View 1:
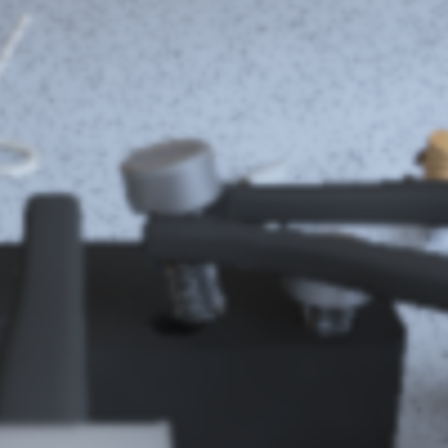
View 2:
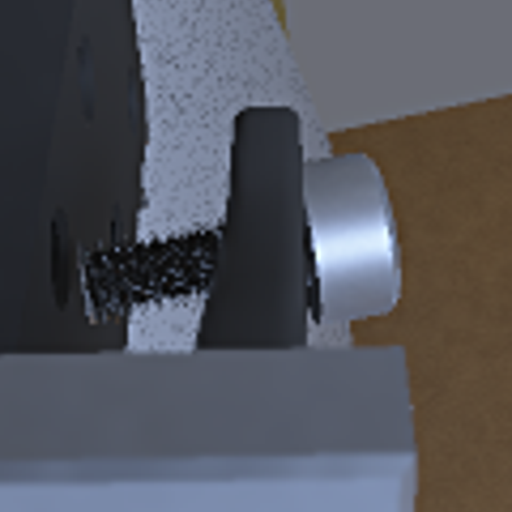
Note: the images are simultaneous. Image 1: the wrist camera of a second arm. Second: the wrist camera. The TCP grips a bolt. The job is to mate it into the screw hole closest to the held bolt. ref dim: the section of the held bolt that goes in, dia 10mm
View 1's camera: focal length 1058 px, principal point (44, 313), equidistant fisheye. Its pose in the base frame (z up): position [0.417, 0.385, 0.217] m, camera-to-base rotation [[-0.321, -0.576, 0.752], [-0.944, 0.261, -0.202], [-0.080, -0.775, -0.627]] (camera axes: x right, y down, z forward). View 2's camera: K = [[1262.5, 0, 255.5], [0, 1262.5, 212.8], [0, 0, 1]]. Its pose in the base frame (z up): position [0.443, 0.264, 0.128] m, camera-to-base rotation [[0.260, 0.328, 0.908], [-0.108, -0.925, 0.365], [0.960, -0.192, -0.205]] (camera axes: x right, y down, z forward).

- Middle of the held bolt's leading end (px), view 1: (199, 311)
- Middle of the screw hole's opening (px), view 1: (175, 323)
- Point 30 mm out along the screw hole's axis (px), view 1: (173, 187)
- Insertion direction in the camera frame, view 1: [0.06, 0.90, 0.43]
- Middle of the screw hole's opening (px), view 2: (61, 258)
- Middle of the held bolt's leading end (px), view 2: (82, 284)
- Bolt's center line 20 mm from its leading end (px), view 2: (254, 253)
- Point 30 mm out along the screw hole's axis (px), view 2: (316, 250)
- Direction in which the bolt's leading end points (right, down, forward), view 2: [-0.98, 0.17, -0.09]
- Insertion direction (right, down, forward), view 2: [-1.00, 0.03, 0.04]
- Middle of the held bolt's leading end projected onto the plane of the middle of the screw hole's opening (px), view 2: (54, 284)
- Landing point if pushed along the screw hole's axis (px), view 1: (199, 325)
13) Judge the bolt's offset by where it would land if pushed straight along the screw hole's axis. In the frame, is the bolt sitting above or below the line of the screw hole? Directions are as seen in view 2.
Below
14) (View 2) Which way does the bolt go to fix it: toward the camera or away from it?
Away from the camera, 4.2 mm.
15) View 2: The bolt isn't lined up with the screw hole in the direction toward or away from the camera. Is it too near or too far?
Too near
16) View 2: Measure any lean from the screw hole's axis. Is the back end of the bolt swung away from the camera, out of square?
Yes
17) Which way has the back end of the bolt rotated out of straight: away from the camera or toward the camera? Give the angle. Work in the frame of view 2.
Away from the camera, 7°
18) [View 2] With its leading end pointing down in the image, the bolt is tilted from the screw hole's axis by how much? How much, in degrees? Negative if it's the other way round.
8
